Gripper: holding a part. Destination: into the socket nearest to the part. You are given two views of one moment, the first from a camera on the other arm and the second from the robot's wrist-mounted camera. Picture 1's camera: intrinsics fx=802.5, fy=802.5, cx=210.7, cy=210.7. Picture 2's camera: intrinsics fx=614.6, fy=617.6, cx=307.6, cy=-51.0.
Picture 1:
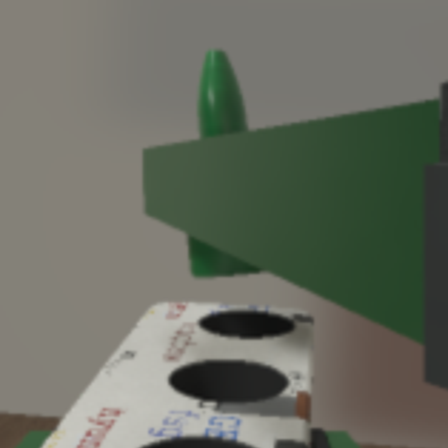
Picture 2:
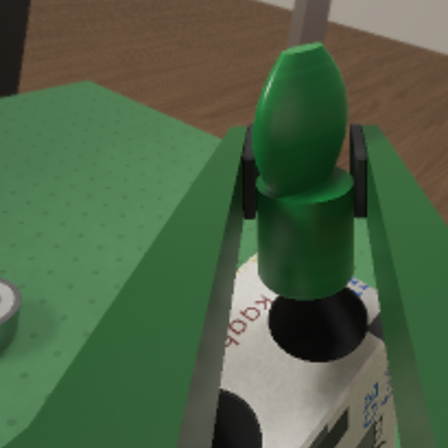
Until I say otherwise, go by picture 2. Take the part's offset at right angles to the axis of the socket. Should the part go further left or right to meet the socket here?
right
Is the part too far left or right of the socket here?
left
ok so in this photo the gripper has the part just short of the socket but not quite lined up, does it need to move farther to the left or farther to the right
farther to the right
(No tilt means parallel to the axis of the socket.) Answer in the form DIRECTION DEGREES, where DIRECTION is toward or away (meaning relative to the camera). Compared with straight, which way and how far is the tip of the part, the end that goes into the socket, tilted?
toward 12
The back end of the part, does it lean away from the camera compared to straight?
Yes
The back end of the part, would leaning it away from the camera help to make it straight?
No
